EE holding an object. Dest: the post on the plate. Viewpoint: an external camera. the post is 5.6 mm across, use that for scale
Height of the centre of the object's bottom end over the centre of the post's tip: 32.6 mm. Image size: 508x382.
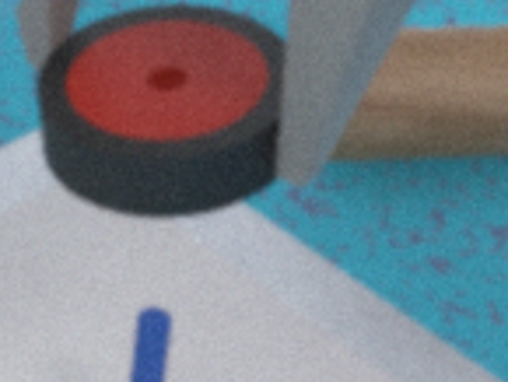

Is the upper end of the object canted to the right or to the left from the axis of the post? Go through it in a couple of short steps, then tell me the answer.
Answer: Lower end at (170, 141)
10 mm back along its center line: (167, 88)
If it were straight, that would be at (177, 87)
The difference has a component of 9.9 px to the left
At about 6.75 px/mm, that's 9.9 / 6.75 = 1.5 mm
Its upper end leans asin(1.5 / 10) = 9° that way, so its lower end points to the right
Final answer: Left
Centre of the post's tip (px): (155, 313)
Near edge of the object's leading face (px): (161, 222)
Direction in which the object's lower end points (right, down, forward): [0.13, 0.76, 0.63]
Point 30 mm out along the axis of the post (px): (174, 163)
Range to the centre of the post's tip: 43.6 cm
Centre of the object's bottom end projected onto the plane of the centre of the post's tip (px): (150, 305)
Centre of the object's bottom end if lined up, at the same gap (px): (176, 149)
